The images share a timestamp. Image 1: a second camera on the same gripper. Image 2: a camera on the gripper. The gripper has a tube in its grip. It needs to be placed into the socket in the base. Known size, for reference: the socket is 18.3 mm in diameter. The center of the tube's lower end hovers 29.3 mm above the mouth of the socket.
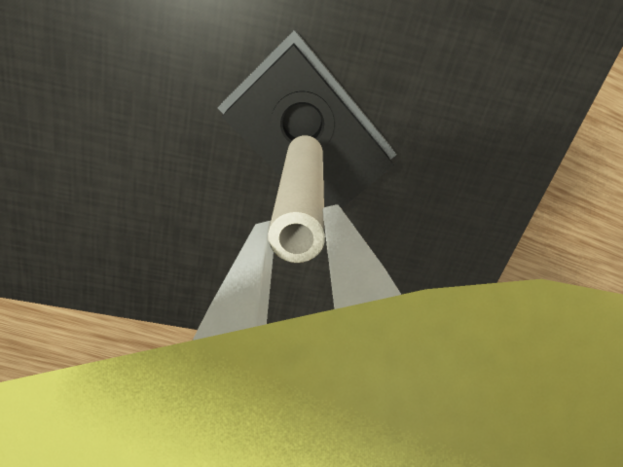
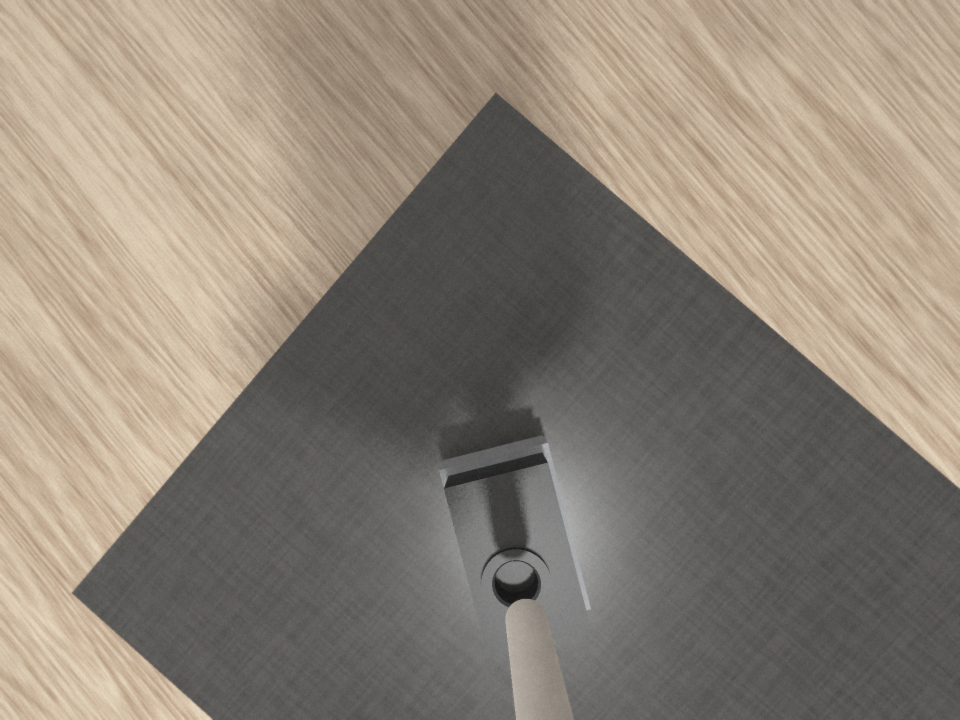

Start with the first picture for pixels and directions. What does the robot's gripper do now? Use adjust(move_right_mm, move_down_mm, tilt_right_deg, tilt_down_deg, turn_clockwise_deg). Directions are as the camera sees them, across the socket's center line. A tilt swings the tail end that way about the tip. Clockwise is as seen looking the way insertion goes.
adjust(-0.8, -4.5, 2, 0, 0)
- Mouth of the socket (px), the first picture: (302, 124)
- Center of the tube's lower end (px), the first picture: (305, 153)
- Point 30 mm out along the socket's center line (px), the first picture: (303, 142)
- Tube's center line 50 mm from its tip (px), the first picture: (300, 200)
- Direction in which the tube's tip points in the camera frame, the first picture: [0.02, -0.46, 0.89]
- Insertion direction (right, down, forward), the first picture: [-0.03, -0.46, 0.89]
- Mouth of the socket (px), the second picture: (516, 584)
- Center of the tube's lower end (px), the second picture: (526, 618)
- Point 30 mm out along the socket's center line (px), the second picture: (522, 632)
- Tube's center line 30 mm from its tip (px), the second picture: (539, 692)
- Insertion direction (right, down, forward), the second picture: [0.03, -0.01, 1.00]
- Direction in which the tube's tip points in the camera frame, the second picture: [0.00, -0.04, 1.00]
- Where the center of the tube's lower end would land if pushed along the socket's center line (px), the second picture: (519, 573)
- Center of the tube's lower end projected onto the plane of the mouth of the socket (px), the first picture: (304, 134)

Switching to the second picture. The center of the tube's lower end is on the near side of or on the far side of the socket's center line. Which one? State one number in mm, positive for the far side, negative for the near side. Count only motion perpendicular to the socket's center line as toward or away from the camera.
-4.2

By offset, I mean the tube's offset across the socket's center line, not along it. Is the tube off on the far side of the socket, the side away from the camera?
No
